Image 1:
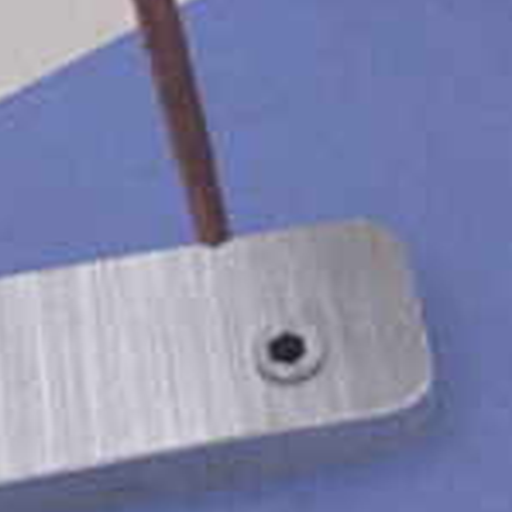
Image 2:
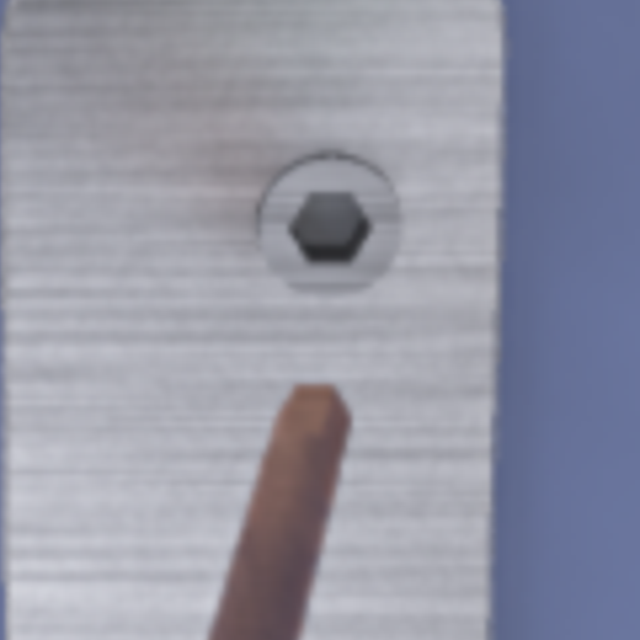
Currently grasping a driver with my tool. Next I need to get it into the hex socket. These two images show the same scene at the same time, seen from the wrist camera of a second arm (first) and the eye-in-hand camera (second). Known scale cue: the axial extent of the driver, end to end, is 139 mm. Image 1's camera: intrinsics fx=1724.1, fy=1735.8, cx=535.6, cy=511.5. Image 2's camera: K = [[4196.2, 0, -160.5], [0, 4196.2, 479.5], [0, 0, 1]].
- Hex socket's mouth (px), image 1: [287, 348]
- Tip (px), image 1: [214, 237]
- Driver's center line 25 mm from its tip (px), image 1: [170, 63]
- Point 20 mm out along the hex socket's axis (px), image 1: [267, 250]
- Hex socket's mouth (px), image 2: [330, 229]
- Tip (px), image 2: [315, 415]
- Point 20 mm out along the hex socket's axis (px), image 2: [351, 312]
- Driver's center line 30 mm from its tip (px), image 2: [267, 590]
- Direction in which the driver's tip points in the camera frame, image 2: [0.18, -0.31, 0.93]
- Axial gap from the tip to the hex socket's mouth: 2.13 cm
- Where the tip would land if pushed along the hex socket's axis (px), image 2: [295, 318]
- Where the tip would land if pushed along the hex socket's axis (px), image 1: [240, 343]
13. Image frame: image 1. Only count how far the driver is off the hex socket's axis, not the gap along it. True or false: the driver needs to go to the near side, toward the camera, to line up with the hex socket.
True
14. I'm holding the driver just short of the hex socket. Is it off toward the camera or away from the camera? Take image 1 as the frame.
It's off away from the camera.
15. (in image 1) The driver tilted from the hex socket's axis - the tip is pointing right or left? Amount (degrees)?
Right, 1°
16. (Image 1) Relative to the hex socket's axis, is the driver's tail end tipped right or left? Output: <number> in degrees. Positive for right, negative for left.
-1
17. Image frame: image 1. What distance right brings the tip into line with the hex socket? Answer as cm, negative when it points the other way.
+0.55
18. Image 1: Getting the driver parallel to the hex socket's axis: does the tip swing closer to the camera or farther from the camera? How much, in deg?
Farther, 8°
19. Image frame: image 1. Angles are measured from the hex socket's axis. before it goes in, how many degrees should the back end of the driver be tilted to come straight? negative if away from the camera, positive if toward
+8°
